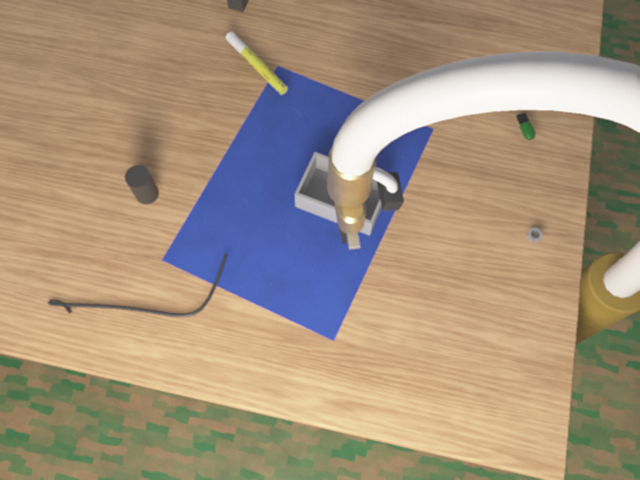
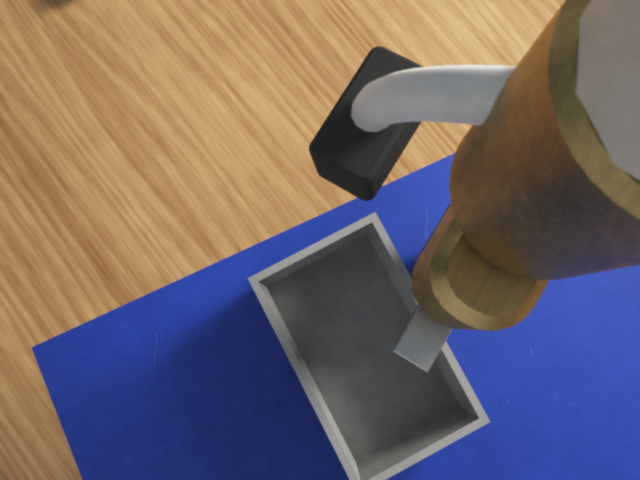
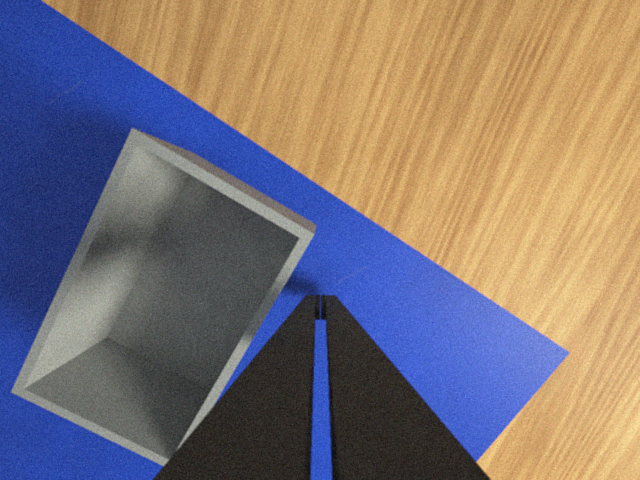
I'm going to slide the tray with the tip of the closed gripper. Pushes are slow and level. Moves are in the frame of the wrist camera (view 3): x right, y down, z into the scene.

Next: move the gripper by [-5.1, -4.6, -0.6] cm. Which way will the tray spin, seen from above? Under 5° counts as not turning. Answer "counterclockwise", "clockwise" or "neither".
counterclockwise
